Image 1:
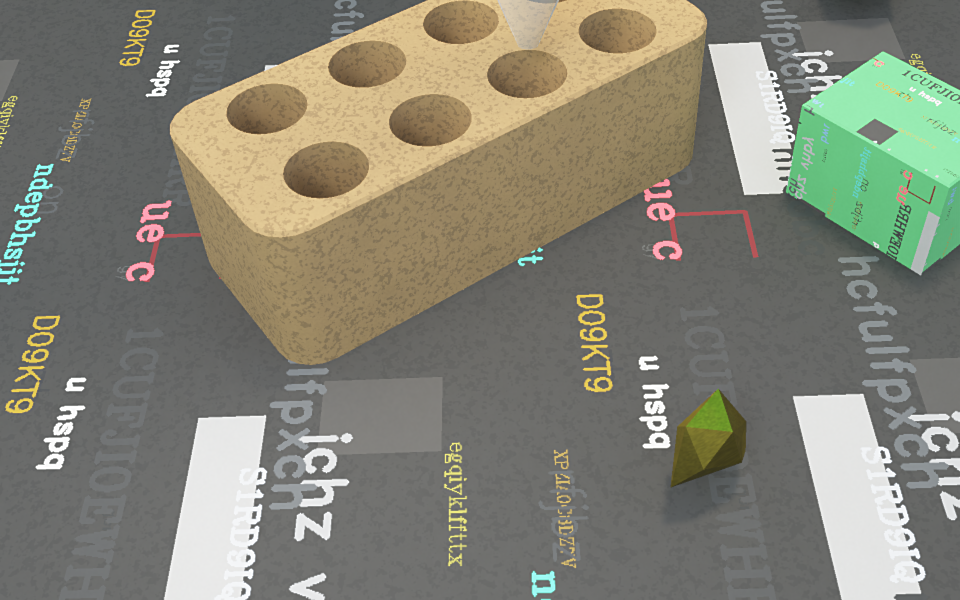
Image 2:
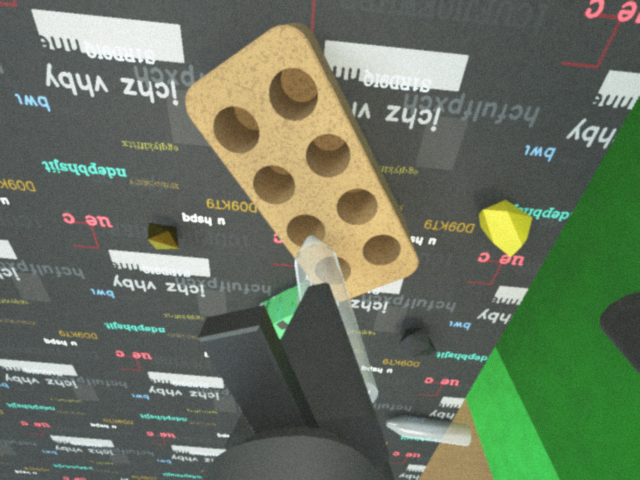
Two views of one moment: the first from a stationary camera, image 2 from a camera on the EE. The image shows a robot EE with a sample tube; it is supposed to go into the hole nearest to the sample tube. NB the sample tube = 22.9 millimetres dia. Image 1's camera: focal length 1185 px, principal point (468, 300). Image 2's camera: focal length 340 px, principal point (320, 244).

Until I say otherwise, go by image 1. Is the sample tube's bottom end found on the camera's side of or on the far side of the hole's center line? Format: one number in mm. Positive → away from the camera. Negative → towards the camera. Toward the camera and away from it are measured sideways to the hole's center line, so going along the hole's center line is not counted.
3.6

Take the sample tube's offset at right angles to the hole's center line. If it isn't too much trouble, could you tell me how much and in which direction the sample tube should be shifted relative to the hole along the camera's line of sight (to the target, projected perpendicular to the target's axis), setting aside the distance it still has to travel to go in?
3.6 mm toward the camera

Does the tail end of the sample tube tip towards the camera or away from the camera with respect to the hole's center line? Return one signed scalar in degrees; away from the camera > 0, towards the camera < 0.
11

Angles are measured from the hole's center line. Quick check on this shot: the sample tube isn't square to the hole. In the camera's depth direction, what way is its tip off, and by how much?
Toward the camera, 11°
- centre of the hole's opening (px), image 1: (527, 73)
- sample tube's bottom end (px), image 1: (528, 45)
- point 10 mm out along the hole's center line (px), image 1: (526, 44)
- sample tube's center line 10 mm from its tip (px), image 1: (528, 12)
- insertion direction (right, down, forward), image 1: [0.05, 0.68, 0.73]
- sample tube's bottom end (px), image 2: (311, 239)
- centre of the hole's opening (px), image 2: (305, 231)
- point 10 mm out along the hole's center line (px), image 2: (304, 240)
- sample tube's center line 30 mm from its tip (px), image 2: (318, 273)
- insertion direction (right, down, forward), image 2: [0.04, -0.56, 0.83]
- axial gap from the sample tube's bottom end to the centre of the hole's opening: 7.3 mm
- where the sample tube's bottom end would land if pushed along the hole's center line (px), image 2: (311, 232)
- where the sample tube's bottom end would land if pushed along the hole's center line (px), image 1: (528, 66)

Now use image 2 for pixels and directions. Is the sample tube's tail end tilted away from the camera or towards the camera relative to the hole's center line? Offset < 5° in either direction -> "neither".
neither
